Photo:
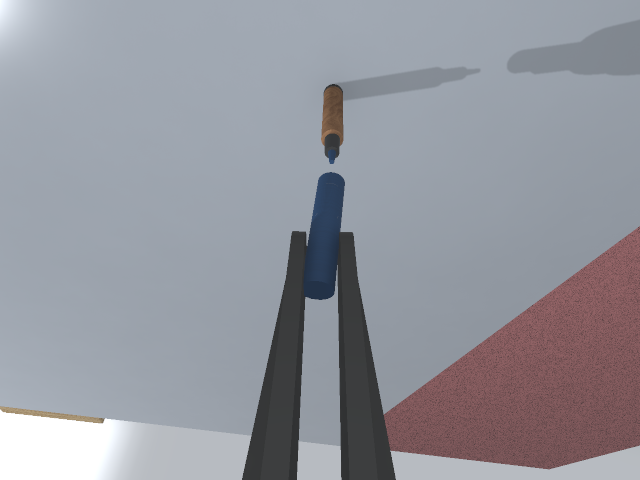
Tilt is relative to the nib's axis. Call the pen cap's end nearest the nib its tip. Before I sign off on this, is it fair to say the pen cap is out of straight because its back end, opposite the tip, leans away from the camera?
Yes
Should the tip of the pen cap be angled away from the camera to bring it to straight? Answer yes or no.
yes
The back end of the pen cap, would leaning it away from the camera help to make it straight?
No
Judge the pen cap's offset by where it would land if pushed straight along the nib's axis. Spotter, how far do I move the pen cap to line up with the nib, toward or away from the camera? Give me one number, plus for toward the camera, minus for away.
-1 mm
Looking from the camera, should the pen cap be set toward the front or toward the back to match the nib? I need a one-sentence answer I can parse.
It should be set toward the back.
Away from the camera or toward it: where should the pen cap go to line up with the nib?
Away from it
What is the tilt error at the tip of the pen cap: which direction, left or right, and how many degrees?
Right, 4°
